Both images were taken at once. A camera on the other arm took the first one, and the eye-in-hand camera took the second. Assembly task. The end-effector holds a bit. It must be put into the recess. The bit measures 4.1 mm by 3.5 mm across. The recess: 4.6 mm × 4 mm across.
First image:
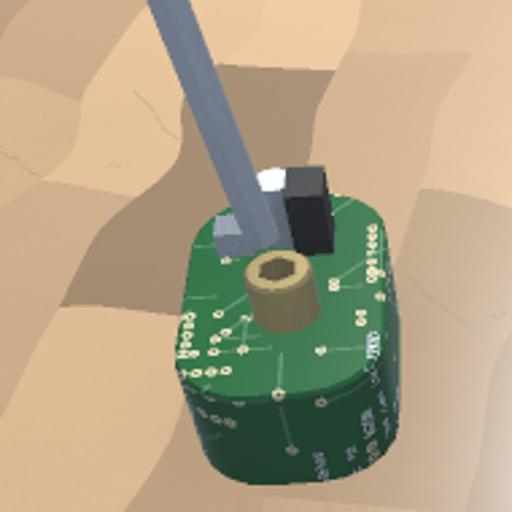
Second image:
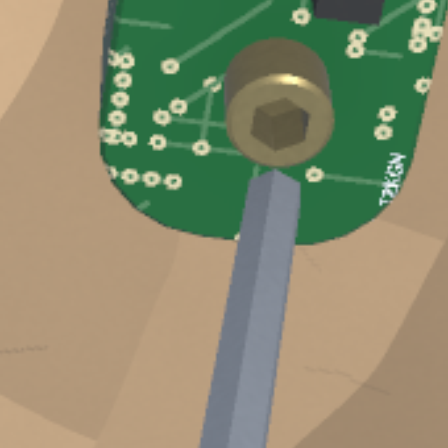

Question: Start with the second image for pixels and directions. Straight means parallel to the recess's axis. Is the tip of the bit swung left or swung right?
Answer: It's swung right.
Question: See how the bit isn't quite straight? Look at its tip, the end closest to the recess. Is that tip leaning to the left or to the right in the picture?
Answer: Right
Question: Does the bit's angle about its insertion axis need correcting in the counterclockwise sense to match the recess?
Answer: No.
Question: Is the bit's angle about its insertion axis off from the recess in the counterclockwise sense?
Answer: Yes.
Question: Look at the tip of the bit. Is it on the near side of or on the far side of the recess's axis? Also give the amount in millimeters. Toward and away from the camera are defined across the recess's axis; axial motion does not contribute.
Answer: 2.3 mm to the far side
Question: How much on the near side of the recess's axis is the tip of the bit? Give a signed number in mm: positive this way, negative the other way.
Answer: -2.3
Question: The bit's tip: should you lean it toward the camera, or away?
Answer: toward
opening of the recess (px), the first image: (277, 269)
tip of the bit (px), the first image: (263, 241)
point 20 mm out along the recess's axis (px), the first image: (238, 106)
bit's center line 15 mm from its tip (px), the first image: (213, 114)
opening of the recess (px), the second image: (280, 124)
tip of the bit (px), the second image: (274, 192)
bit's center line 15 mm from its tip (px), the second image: (256, 305)
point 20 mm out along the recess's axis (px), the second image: (296, 285)
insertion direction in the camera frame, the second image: [0.07, -0.44, 0.90]
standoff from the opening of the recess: 5.5 mm
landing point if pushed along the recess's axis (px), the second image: (271, 152)
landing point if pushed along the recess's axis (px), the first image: (273, 282)
